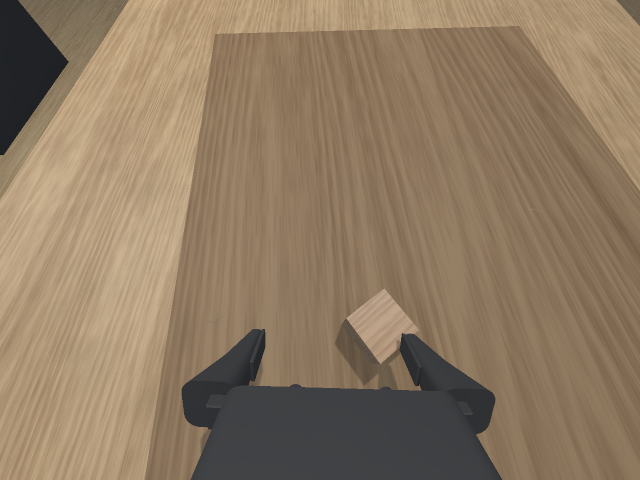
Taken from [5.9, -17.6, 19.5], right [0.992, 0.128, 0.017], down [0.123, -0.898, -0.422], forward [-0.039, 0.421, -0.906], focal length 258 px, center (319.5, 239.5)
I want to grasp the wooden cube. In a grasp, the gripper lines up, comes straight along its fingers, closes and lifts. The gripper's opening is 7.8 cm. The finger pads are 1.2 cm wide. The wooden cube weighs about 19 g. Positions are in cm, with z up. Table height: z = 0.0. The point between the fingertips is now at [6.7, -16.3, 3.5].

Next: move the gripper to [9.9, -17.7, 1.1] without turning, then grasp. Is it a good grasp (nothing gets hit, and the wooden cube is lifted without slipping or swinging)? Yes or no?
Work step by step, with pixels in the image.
Open fingertips: [315, 370] and [438, 374]
Their height above the table: 1.1 cm
Way in: clear.
Between the pads: nothing. They close 0.1 cm to the side of it.
Answer: No

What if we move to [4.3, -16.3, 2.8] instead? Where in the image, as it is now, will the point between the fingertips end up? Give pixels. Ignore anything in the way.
[292, 334]
